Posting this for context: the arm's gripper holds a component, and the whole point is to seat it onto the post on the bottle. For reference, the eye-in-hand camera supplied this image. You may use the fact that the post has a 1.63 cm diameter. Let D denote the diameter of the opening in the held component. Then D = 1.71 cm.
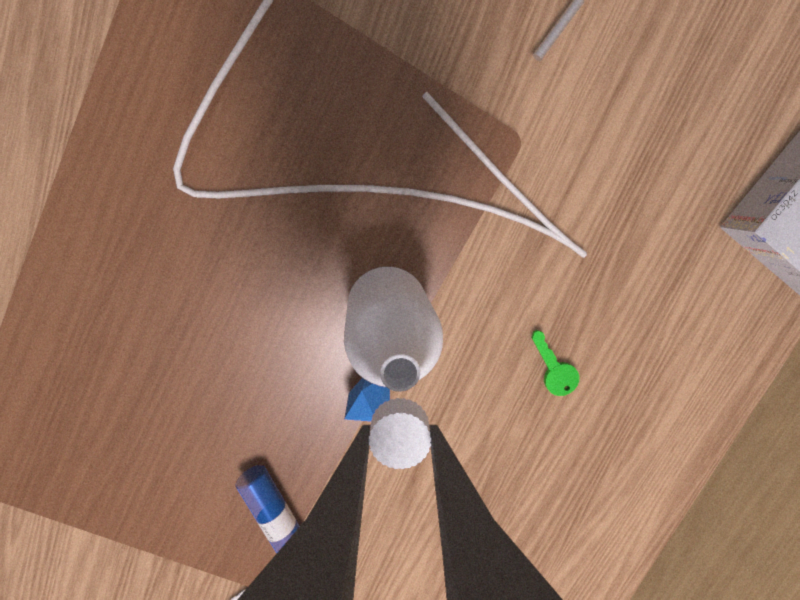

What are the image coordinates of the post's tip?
(400, 373)
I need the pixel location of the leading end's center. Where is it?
(399, 424)
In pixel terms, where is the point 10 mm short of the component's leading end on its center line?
(399, 438)
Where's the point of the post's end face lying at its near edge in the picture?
(397, 354)
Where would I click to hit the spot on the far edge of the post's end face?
(403, 391)
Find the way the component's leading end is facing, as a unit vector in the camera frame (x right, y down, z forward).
[0.00, -0.22, 0.97]
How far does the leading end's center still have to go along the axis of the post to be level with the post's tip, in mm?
7.7 mm
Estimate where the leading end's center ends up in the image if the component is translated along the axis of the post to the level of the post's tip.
(398, 414)
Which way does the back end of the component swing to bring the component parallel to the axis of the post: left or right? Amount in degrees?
right, 4°
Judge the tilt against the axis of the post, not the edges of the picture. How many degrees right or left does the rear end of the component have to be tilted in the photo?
4° right.
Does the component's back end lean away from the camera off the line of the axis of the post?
no
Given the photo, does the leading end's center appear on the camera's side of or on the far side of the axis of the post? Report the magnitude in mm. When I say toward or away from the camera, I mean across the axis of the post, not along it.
far side, 17.9 mm
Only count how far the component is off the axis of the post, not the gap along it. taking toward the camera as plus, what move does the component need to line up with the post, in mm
+17.9 mm
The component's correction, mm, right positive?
3.6 mm
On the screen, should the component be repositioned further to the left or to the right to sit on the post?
It should be repositioned further to the right.
